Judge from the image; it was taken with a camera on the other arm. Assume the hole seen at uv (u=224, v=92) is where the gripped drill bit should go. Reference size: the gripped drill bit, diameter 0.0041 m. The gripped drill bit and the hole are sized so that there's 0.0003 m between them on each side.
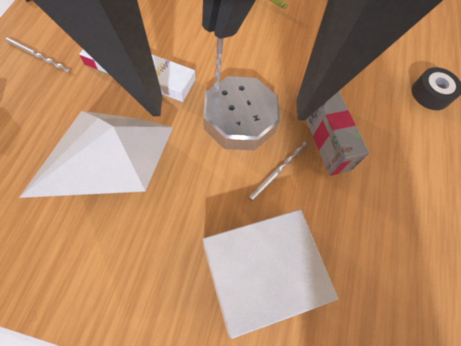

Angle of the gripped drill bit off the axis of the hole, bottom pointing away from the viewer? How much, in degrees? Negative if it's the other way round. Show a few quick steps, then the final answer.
If it were straight, the gripped drill bit would be seen about 39° from end-on
It's seen about 41° from end-on
Its top leans 41 - 39 = 2° away from the viewer, so its bottom points toward the viewer
Answer: -2
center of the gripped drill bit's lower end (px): x=216, y=89
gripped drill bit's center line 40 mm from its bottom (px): x=219, y=44
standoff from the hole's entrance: 3.5 mm
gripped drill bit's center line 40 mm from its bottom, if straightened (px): x=217, y=45
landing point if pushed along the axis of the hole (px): x=216, y=92
